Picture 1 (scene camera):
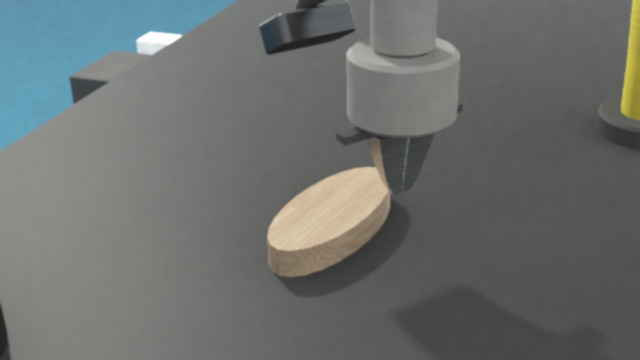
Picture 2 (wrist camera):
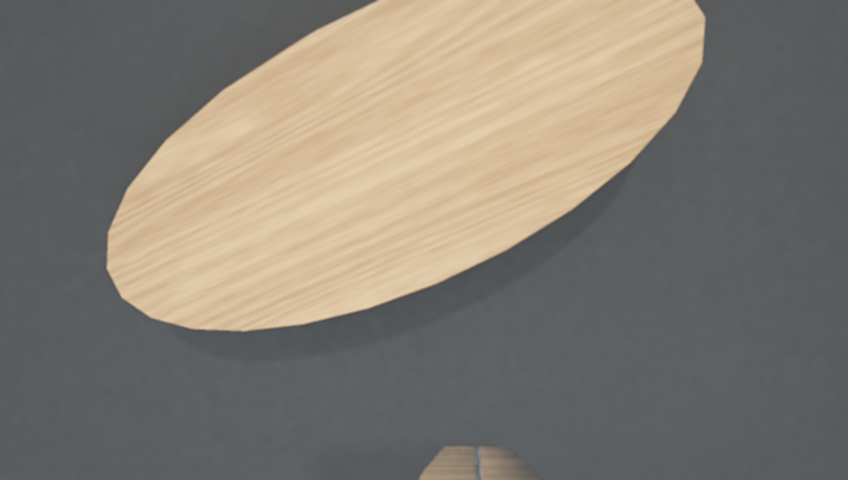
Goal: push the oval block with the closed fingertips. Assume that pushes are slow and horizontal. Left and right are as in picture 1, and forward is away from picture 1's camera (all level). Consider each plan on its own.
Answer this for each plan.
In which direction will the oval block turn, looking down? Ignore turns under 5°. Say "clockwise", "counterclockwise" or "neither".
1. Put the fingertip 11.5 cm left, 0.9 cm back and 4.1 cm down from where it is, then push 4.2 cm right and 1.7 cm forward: counterclockwise
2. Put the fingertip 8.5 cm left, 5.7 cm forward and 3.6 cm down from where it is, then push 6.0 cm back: counterclockwise
